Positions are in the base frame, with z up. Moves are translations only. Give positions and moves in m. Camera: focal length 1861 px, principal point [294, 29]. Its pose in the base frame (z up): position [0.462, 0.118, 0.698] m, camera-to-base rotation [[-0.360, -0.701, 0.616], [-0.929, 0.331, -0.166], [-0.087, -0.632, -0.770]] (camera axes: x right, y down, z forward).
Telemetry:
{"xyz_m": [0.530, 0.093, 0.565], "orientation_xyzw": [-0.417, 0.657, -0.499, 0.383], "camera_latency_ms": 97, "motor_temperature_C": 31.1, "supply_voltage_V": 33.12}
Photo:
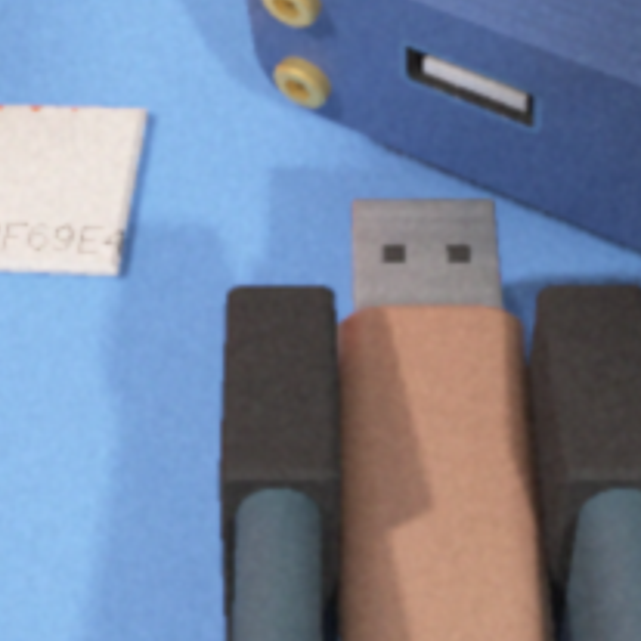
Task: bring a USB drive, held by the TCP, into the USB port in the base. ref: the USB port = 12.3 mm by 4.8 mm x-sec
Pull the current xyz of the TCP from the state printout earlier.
[0.530, 0.093, 0.565]

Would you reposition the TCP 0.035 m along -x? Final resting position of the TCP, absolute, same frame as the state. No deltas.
[0.495, 0.093, 0.565]

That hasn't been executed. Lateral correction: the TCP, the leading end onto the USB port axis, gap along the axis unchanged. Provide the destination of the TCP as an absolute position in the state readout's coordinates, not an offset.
[0.530, 0.093, 0.570]

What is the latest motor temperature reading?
31.1 C
